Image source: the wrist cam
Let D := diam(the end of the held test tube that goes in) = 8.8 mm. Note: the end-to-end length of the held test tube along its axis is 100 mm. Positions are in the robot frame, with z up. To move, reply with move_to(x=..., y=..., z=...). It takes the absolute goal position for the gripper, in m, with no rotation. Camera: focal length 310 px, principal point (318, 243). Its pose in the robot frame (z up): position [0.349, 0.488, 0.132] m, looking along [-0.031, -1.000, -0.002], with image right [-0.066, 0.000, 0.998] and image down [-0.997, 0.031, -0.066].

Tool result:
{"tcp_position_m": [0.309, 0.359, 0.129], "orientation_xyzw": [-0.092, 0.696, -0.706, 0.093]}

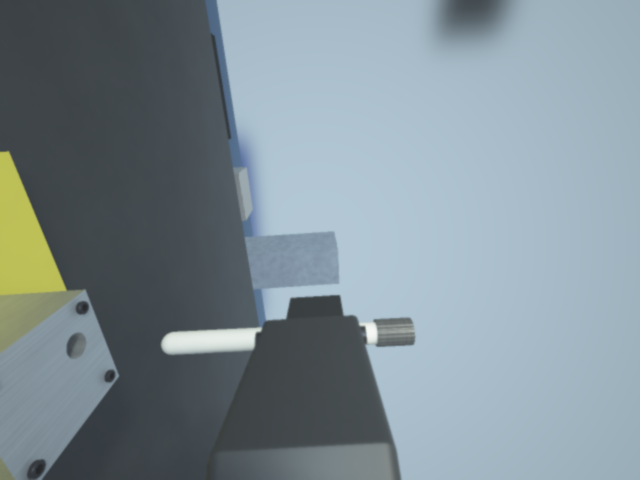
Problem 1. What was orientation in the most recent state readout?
[-0.092, 0.696, -0.706, 0.093]

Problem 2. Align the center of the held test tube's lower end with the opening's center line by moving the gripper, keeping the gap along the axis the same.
move_to(x=0.310, y=0.358, z=0.129)
